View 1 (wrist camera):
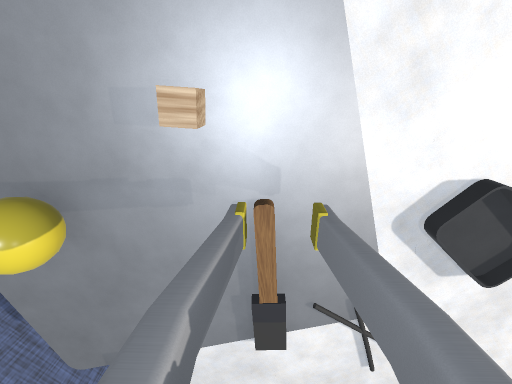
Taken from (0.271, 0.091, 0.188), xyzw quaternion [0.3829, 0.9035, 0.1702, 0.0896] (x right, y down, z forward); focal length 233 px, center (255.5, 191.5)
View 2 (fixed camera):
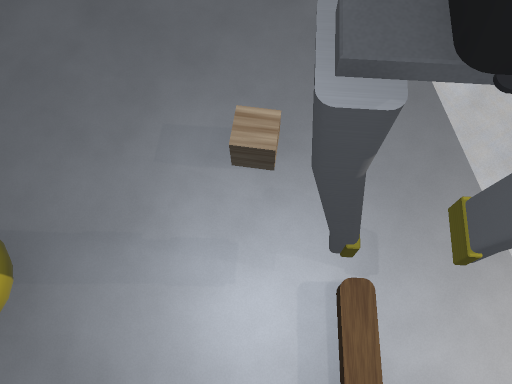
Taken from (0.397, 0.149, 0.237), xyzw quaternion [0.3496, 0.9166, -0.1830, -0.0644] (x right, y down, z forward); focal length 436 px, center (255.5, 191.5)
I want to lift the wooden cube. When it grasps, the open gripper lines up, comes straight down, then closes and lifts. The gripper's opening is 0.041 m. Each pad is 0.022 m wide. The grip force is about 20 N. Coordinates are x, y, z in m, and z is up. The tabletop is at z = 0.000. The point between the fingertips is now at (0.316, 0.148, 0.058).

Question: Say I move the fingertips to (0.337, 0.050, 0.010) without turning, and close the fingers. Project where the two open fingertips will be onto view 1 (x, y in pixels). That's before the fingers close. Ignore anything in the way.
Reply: (136, 125) and (190, 125)

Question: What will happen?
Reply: A finger hits the wooden cube on the way in.
